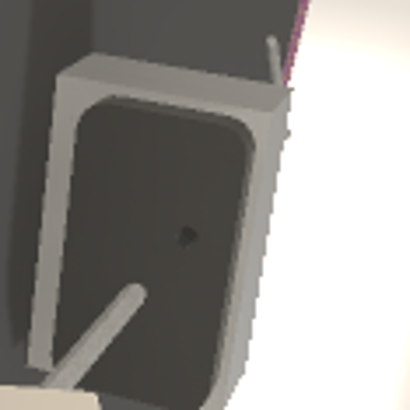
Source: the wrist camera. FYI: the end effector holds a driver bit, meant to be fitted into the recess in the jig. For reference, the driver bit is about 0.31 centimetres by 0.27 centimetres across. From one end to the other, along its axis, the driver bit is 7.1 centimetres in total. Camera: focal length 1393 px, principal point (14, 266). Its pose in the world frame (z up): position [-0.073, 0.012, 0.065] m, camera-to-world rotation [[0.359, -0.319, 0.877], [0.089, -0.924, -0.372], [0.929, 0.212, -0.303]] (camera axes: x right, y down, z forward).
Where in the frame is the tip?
(135, 292)
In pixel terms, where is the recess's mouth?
(186, 237)
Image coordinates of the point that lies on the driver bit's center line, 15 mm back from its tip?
(101, 333)
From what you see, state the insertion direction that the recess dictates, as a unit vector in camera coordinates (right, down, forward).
[0.36, -0.32, 0.88]
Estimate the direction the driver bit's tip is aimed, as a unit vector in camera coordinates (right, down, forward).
[0.36, -0.32, 0.88]
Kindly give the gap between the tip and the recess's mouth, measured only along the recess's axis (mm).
26.1
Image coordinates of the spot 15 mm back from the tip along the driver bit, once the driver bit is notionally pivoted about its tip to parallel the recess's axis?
(101, 333)
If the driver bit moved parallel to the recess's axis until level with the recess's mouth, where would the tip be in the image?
(185, 233)
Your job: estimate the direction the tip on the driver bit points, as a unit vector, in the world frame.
[1.00, 0.00, 0.00]
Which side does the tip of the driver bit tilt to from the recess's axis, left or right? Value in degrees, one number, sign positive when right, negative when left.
0
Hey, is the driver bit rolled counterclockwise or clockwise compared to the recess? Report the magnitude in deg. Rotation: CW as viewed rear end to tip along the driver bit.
Unclear from this view: probably between 8 deg clockwise and 34 deg counterclockwise. I'd look again from closer, or from another side.
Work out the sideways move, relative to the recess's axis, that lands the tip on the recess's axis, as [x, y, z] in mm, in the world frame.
[0.0, -0.5, 0.3]
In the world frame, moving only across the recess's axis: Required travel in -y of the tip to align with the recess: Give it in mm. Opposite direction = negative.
+0.5
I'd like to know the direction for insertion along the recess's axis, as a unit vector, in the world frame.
[1.00, 0.00, 0.00]
